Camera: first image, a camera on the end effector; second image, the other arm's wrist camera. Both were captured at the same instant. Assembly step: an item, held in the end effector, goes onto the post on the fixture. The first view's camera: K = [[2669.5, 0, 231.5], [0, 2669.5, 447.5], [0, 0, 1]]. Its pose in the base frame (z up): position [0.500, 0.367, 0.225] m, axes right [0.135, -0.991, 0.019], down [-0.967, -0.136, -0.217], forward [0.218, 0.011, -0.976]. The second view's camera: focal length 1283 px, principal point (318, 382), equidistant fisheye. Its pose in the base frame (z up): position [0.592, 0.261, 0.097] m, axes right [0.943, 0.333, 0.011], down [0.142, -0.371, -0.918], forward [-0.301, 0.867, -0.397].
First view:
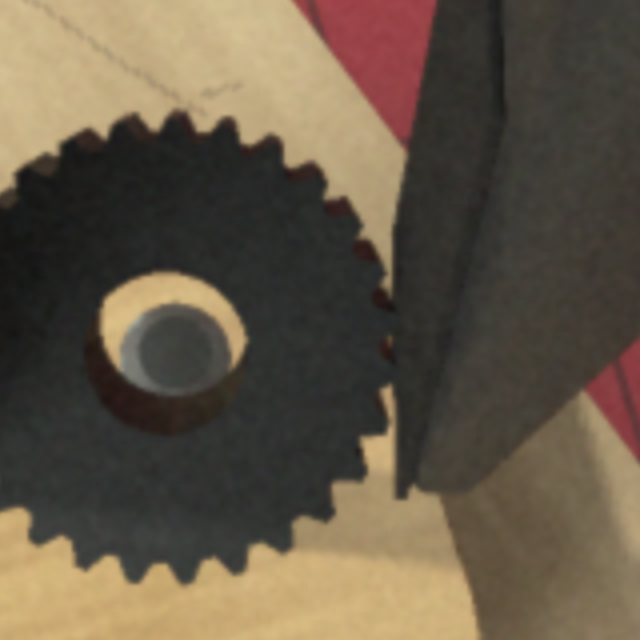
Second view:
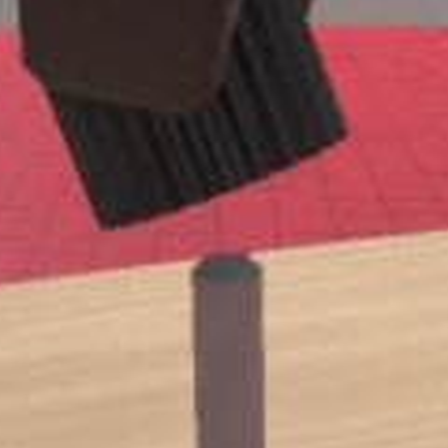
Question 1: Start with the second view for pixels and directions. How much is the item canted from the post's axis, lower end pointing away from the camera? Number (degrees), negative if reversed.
-7.7
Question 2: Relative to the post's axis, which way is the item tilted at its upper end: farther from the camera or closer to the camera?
farther
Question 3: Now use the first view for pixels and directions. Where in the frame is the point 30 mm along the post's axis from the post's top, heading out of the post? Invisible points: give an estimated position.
(174, 211)
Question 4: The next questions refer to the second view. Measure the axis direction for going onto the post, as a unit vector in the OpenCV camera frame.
[-0.01, 0.92, 0.40]
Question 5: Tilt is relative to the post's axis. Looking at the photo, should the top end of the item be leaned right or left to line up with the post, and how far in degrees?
Right, 20.2°
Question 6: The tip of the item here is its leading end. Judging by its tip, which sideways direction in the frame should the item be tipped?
Left
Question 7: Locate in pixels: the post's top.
(227, 258)
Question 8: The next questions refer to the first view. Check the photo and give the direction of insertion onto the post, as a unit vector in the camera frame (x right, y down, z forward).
[-0.02, 0.22, 0.98]
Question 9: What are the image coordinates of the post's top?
(175, 352)
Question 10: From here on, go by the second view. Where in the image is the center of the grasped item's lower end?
(223, 179)
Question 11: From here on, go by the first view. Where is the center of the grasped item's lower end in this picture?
(174, 323)
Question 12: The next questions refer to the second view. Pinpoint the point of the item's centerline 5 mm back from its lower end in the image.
(205, 131)
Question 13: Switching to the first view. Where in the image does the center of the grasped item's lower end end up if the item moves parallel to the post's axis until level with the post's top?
(175, 356)
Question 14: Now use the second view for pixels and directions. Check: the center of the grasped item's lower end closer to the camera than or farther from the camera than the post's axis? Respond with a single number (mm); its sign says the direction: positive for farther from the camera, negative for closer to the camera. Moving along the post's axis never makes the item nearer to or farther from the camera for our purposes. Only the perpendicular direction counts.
+0.1
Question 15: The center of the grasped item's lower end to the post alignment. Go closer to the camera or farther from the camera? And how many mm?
0.1 mm closer
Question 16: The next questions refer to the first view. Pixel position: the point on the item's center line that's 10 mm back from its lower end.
(169, 341)
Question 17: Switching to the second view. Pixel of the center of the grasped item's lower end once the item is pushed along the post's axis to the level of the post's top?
(224, 258)
